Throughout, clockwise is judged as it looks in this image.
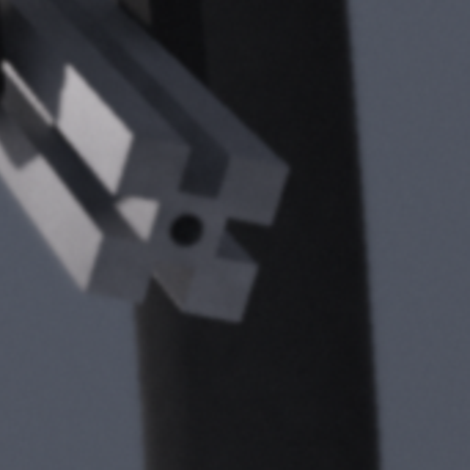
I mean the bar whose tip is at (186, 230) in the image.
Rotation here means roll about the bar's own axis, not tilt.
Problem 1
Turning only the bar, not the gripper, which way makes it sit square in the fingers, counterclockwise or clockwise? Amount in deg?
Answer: Counterclockwise, 8°
